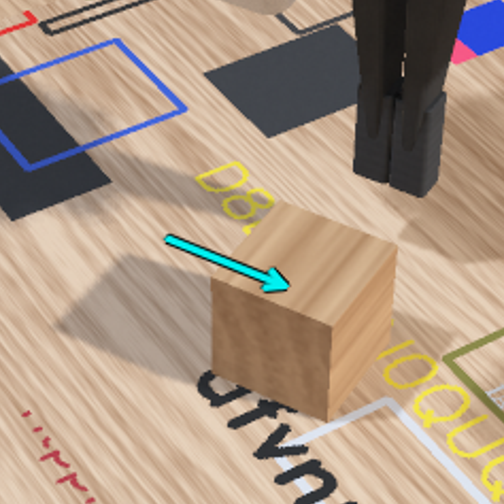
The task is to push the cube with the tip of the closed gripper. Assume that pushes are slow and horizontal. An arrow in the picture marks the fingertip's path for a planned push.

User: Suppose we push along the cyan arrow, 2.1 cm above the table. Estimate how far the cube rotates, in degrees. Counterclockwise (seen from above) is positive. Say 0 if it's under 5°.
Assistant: 0

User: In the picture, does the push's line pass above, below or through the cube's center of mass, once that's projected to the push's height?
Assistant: Through it

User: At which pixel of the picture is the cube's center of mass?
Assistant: (303, 310)

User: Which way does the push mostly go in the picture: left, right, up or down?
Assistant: right

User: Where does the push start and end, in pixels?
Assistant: From (168, 238) to (284, 285)
